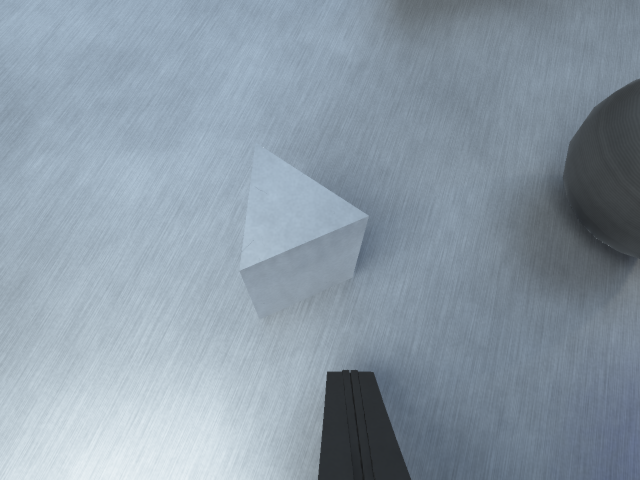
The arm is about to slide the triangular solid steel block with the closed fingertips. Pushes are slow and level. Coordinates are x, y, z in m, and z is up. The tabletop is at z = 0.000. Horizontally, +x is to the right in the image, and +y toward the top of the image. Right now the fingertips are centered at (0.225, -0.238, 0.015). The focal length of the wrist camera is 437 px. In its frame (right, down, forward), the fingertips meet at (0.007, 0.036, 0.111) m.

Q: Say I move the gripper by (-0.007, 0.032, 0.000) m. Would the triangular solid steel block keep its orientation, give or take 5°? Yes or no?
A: No
